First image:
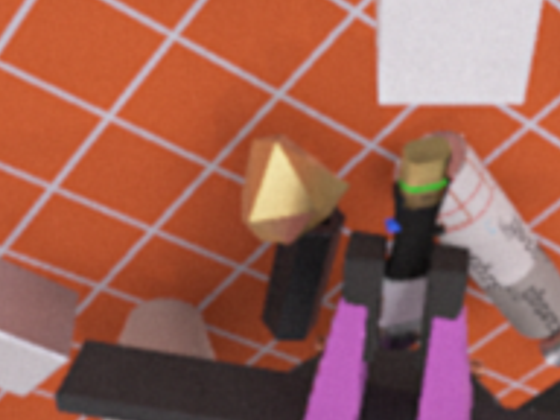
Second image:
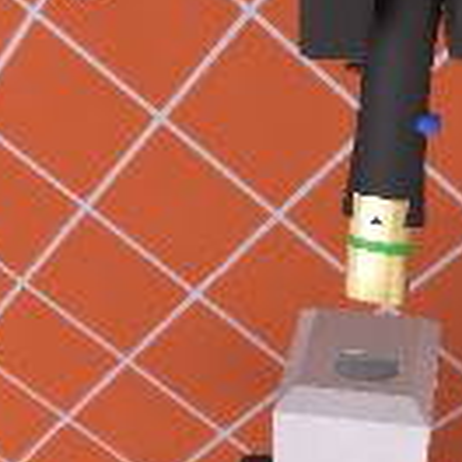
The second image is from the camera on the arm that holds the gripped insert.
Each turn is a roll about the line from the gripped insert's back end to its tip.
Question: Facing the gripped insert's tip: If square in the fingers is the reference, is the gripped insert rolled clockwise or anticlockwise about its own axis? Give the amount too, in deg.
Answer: 23° anticlockwise
